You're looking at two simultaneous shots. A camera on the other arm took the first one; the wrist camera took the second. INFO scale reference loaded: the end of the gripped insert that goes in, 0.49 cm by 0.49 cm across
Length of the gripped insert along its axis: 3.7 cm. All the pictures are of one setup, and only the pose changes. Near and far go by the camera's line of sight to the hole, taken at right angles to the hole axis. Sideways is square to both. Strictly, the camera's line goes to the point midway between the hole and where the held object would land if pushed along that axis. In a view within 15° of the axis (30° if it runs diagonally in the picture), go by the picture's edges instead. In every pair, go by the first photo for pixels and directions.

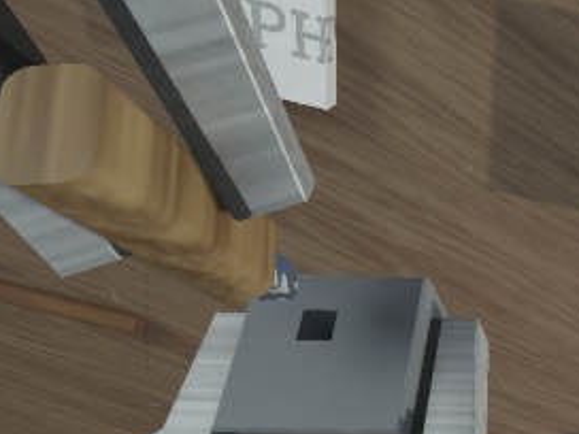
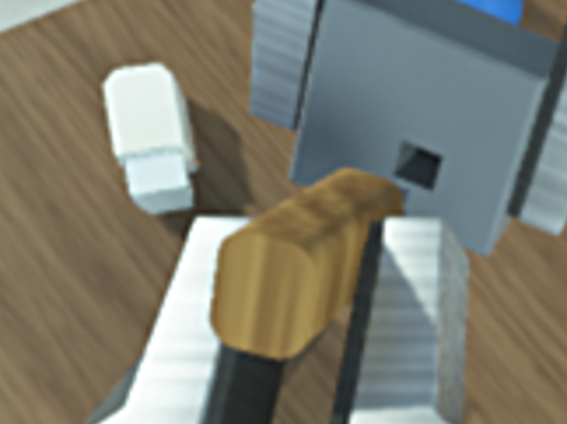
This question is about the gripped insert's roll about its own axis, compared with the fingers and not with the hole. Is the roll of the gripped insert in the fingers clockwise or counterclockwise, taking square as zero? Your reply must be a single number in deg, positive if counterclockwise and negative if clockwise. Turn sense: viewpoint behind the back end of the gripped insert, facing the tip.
-18
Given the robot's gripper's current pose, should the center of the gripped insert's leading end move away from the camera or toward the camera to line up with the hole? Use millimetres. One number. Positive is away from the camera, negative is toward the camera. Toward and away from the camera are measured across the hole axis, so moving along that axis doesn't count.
-0.1
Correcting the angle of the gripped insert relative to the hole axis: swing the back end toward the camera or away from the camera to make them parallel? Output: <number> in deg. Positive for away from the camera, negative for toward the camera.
8
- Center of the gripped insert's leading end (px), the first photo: (280, 284)

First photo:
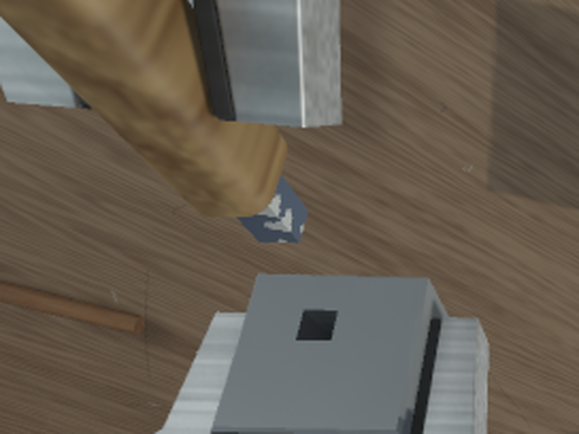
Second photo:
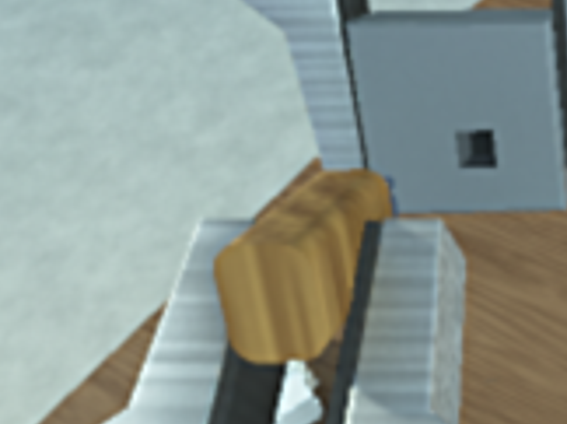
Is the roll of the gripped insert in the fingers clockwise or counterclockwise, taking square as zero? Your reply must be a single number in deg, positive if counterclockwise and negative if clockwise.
0
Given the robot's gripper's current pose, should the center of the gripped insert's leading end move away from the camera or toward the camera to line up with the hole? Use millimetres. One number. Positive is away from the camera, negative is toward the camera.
5.2
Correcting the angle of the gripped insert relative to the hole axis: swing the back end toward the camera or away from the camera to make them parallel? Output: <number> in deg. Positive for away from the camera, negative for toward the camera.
-1
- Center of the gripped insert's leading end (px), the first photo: (284, 227)
